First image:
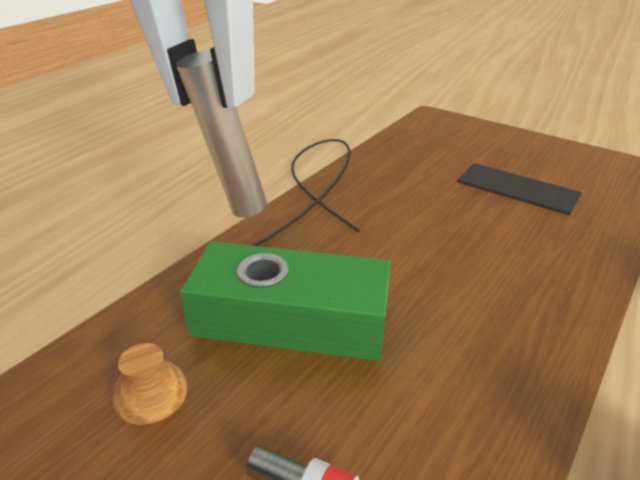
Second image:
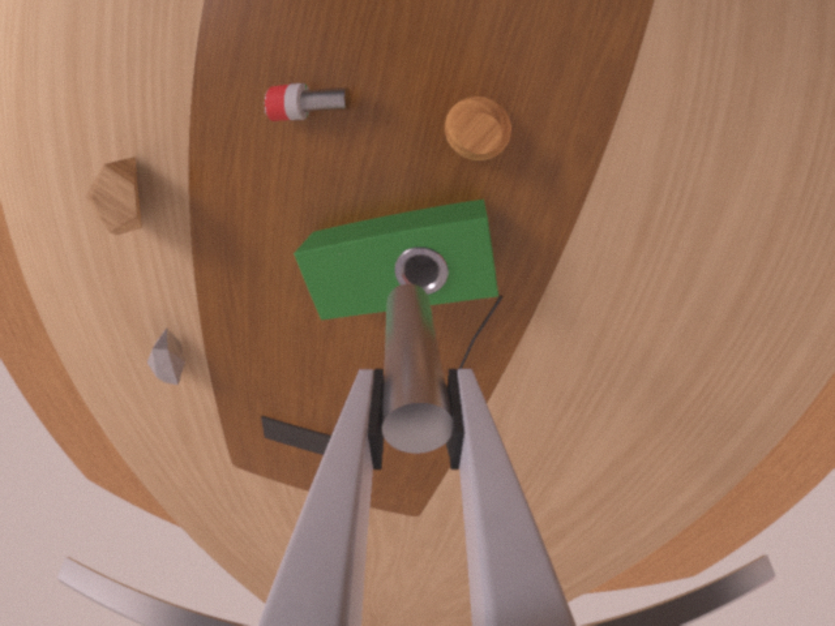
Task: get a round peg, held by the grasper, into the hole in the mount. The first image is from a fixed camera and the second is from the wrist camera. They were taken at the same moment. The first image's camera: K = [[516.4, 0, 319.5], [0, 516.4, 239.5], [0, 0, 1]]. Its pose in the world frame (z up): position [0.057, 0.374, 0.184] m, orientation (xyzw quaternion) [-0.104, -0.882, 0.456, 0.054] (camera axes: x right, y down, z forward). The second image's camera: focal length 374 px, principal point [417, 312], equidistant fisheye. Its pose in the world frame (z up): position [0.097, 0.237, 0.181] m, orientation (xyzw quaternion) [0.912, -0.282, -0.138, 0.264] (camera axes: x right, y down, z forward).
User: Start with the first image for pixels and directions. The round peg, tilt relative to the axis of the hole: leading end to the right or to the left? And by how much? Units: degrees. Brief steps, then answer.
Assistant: Leading end at [249, 206]
50 mm back along its center line: [210, 94]
If it were straight, that would be at [238, 88]
The difference has a component of 28.4 px to the left
At about 2.8 px/mm, that's 28.4 / 2.8 = 10.1 mm
Its tail end leans asin(10.1 / 50) = 12° that way, so its leading end points to the right
=> 12° right
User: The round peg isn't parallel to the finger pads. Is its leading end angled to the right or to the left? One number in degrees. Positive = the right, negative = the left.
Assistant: 3
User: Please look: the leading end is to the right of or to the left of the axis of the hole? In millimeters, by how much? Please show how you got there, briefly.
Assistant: Leading end at [249, 206], hole at [262, 268]
Gap along the axis ≈ 39.4 mm
Pushed straight in, it lands at [256, 278]
Its miss has a component of 7.5 px to the left
Scale that way ≈ 2.15 px/mm
Offset = 7.5 / 2.15 = 3.5 mm
=> 3.5 mm left
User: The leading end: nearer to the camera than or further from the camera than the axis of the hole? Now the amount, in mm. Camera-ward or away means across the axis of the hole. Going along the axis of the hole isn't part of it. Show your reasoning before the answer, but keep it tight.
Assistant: The first image: leading end at [249, 206], hole at [262, 268]
The second image: leading end at [408, 303], hole at [421, 272]
Let g be the gap along the axis, d the offset away from the first image's camera, and s the offset to the right in the first image
s ≈ -3.5 mm
In the first image it looks 26.3 mm out along the axis: 0.79 g + 0.62 d + 0.01 s = 26.3
In the second image it looks -2.3 mm across the axis (right is positive): 0.66 d - 0.75 s = -2.3
Solving: g = 39.2 mm, d = -7.5 mm
=> 7.5 mm nearer
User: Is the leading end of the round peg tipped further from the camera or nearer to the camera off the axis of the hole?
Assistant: further
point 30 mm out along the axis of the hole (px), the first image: [258, 215]
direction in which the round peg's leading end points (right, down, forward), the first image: [0.20, 0.76, 0.62]
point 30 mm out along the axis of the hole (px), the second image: [413, 308]
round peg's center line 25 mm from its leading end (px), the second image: [410, 339]
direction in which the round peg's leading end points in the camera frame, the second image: [-0.05, -0.45, 0.89]
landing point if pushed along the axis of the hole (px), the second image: [419, 256]
